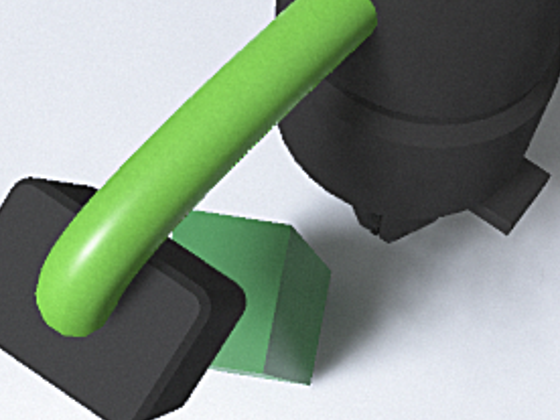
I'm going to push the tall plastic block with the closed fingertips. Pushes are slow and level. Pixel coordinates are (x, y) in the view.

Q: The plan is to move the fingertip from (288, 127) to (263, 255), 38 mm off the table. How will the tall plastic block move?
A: It slides along with almost no turn.
